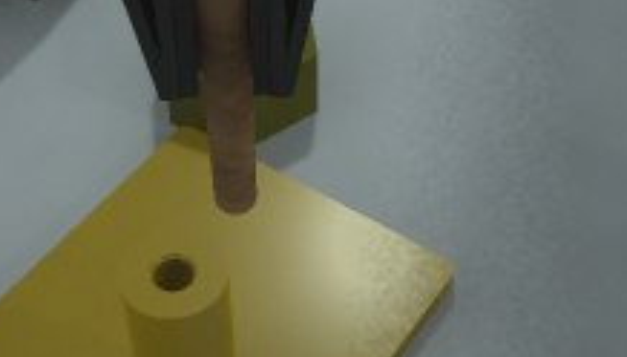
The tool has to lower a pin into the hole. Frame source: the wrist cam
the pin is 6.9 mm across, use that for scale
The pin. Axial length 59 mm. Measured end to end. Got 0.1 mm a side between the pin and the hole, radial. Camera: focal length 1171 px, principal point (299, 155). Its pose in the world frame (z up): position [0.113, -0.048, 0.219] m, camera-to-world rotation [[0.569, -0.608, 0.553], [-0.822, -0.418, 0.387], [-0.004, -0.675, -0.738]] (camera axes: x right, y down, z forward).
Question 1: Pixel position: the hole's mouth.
(173, 272)
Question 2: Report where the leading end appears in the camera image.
(235, 197)
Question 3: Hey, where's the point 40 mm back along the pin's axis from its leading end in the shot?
(225, 50)
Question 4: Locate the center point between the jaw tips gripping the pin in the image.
(226, 52)
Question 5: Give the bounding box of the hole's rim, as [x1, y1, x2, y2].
[153, 256, 193, 289]
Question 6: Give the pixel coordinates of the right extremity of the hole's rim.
(193, 270)
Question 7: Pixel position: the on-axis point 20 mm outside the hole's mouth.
(163, 198)
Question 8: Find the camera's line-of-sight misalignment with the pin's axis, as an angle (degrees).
29.1°
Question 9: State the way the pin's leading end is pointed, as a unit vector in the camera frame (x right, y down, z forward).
[-0.01, 0.52, 0.86]
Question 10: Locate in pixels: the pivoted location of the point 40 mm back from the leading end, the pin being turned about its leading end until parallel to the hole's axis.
(222, 6)
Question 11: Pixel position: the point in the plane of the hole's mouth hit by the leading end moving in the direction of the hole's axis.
(241, 277)
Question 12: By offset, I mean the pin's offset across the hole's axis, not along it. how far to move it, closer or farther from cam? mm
farther, 2.5 mm
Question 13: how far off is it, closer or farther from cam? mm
closer, 2.5 mm
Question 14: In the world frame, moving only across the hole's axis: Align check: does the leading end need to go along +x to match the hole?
no
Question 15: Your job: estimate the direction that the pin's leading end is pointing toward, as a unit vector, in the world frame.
[0.15, 0.13, -0.98]
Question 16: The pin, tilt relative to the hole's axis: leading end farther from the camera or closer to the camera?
farther
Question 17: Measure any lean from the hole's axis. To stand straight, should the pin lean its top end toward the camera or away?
away
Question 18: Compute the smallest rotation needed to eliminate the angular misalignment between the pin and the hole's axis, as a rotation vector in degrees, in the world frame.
[-7, 9, 0]
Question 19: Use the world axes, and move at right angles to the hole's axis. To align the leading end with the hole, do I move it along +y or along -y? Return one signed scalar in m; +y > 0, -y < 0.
0.0103
